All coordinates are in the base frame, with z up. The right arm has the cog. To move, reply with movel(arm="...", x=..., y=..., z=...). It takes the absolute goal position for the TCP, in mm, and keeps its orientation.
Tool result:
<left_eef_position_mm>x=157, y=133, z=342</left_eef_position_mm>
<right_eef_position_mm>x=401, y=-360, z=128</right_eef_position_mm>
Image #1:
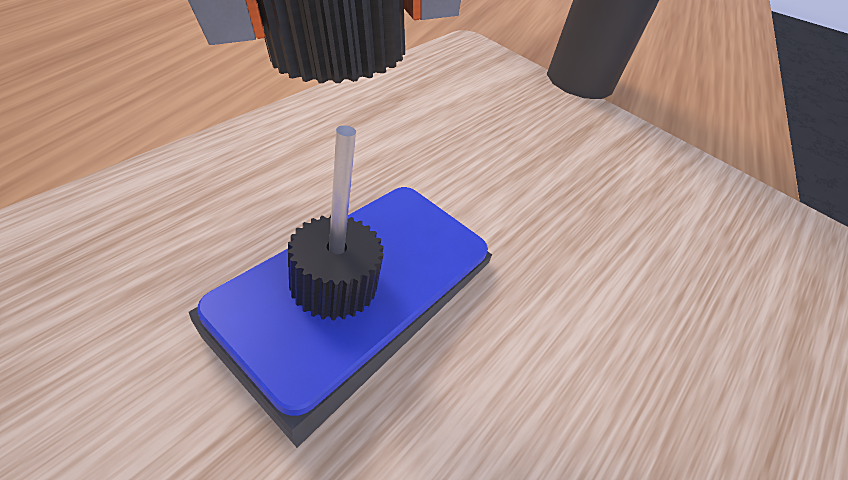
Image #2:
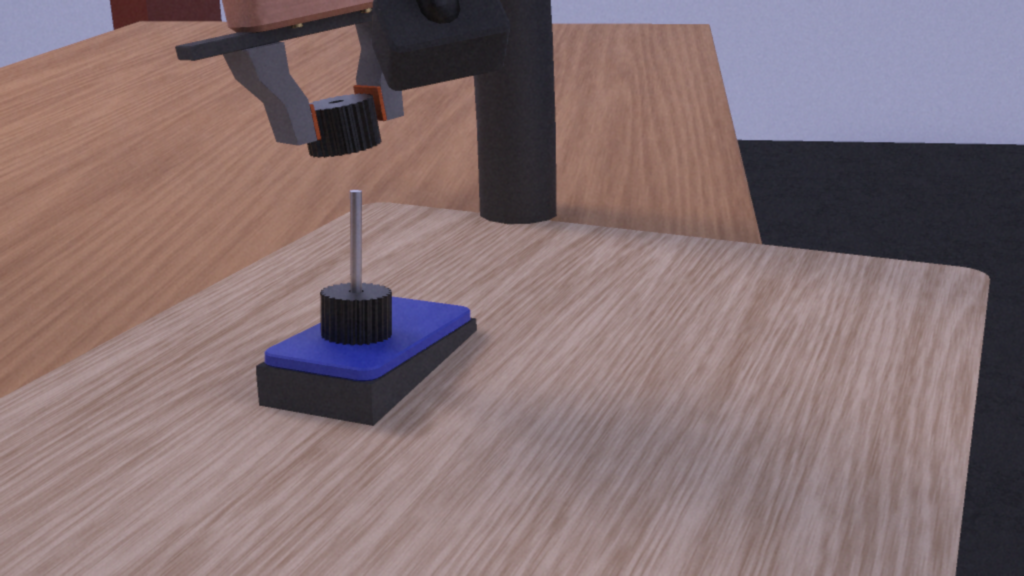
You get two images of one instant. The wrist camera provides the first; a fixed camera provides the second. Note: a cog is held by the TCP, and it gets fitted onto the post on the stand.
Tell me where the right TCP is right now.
x=401, y=-360, z=128
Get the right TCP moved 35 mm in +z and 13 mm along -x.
movel(arm="right", x=388, y=-360, z=163)
